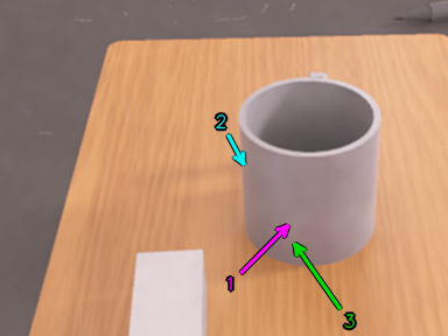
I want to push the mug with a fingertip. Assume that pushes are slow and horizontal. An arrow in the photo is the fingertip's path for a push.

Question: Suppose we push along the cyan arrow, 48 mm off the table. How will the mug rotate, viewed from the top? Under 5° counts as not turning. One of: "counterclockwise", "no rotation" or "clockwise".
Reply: counterclockwise

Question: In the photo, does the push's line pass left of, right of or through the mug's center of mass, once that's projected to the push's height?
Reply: Left of it

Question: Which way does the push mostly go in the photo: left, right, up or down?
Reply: down

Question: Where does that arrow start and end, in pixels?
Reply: From (228, 135) to (243, 163)
